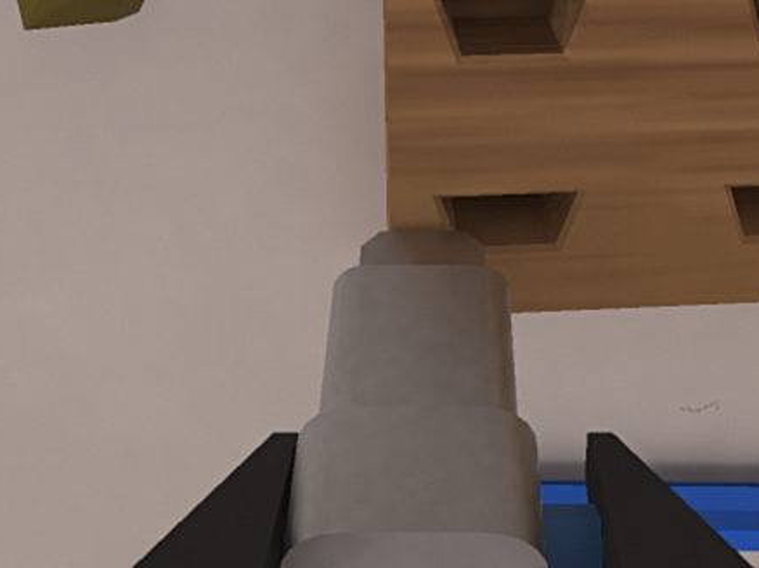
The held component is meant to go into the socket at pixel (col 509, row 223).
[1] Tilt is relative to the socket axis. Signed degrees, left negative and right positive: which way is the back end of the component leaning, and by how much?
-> -6.2°

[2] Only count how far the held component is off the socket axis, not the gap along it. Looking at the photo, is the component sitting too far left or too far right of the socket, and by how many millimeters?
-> Too far left, 12.5 mm

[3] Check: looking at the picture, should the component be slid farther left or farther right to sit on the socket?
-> Farther right

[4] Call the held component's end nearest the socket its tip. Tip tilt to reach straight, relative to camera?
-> 8.7° away from the camera.

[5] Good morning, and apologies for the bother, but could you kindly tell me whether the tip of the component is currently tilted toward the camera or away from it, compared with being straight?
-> Toward

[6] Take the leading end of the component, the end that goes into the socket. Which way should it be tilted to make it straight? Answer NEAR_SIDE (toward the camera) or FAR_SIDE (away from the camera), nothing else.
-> FAR_SIDE
